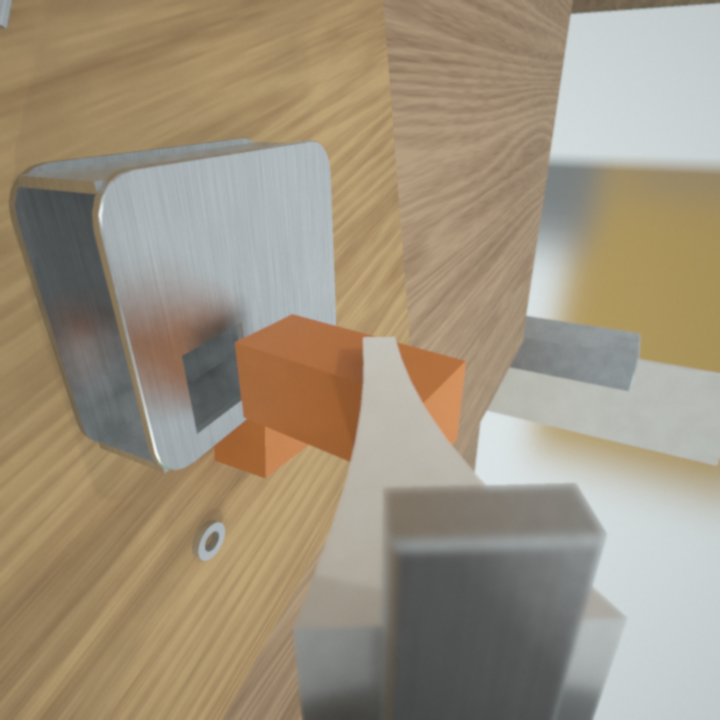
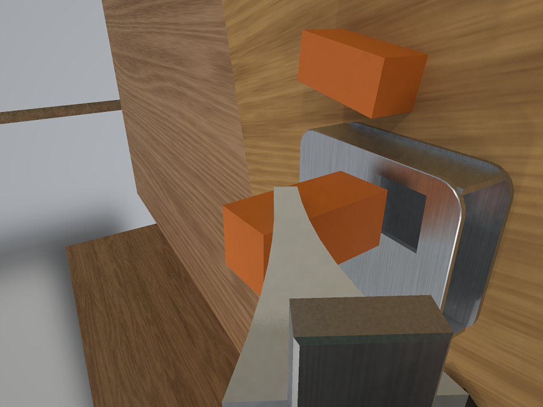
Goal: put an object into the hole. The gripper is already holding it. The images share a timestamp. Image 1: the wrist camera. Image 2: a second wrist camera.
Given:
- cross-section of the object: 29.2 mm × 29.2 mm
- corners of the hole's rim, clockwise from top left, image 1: (181, 355), (241, 321), (251, 393), (197, 434)
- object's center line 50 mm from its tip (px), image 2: (278, 237)
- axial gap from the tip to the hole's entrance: 10.3 mm
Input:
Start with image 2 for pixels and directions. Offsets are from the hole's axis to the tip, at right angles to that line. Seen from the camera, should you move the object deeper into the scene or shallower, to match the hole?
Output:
Shallower
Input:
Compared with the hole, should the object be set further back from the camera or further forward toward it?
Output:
Further forward
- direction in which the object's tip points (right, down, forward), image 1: [-0.84, -0.25, 0.48]
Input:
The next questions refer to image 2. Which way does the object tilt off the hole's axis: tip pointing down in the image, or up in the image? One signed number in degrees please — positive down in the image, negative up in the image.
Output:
-3
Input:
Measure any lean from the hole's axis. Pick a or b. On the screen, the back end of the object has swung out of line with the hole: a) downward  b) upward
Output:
a
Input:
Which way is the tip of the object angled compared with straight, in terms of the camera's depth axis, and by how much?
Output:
Away from the camera, 5°
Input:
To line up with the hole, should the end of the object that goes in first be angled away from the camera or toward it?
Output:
toward
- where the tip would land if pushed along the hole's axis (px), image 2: (374, 202)
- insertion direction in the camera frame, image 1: [-0.89, -0.20, 0.41]
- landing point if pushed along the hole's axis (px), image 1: (245, 358)
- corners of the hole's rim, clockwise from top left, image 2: (377, 174), (426, 195), (416, 253), (371, 226)
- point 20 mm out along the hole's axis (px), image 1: (267, 389)
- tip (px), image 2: (359, 207)
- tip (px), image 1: (268, 364)
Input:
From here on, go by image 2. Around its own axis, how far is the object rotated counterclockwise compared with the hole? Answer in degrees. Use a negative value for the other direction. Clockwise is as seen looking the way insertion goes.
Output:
-1
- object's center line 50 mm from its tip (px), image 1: (389, 405)
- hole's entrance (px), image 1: (220, 376)
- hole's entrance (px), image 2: (396, 212)
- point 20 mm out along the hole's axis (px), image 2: (364, 223)
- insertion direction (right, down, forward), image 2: [0.86, -0.23, 0.45]
